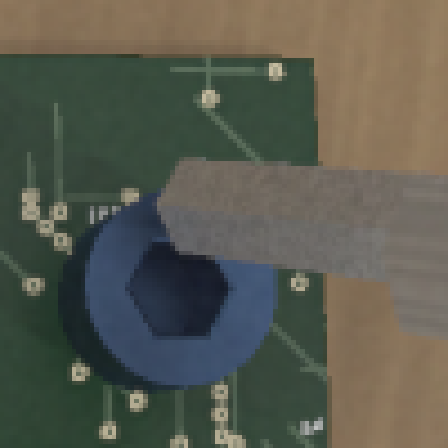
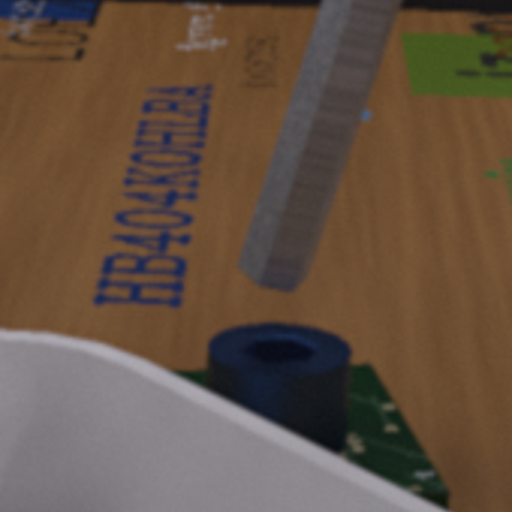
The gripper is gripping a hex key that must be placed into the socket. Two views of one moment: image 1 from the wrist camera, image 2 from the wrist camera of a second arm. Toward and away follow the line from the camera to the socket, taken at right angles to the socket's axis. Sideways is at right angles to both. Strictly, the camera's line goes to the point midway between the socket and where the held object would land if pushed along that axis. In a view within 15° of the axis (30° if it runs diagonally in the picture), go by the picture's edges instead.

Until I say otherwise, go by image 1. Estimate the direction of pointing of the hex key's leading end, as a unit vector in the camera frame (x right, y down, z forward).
[-0.29, -0.09, 0.95]
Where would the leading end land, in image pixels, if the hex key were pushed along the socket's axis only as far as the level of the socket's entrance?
[177, 216]
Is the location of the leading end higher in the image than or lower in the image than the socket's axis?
higher
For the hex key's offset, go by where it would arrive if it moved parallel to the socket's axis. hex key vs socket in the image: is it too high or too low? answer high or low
high
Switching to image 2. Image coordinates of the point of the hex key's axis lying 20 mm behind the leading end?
[322, 118]
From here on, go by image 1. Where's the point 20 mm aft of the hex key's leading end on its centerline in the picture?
[334, 219]
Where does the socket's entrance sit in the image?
[182, 287]
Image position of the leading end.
[199, 205]
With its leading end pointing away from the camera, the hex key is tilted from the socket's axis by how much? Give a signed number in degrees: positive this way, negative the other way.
-8
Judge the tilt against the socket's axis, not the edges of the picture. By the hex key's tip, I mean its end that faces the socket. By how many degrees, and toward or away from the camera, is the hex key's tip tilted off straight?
8 degrees, toward the camera.
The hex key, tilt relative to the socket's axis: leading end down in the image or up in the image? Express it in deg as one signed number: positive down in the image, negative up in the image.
-14
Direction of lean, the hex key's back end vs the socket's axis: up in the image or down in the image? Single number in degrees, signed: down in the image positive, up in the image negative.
14
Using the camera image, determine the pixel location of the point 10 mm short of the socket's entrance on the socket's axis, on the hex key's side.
[216, 274]
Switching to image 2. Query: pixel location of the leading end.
[270, 275]
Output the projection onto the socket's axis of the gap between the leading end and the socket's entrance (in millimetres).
6.6
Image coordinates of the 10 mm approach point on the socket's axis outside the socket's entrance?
[283, 263]
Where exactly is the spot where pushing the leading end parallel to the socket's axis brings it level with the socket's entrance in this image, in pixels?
[268, 329]
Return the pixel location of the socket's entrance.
[279, 348]
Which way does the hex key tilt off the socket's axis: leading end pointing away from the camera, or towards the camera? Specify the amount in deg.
8° away
